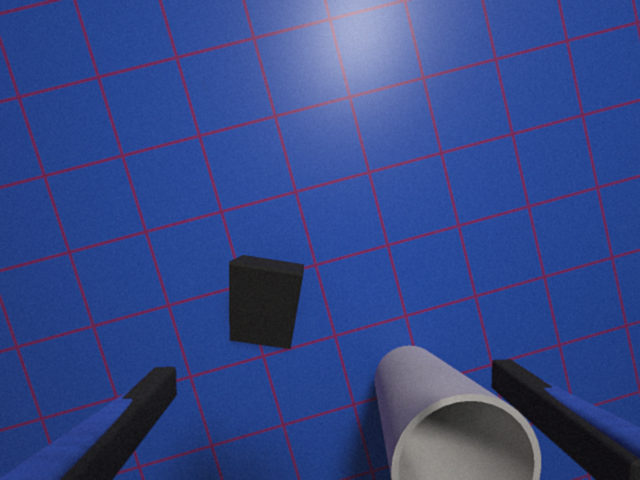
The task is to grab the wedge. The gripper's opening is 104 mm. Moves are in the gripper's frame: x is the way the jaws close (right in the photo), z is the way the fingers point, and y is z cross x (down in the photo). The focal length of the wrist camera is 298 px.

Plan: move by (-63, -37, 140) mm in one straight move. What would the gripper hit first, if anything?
The table

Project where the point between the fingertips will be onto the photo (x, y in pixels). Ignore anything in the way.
(238, 242)
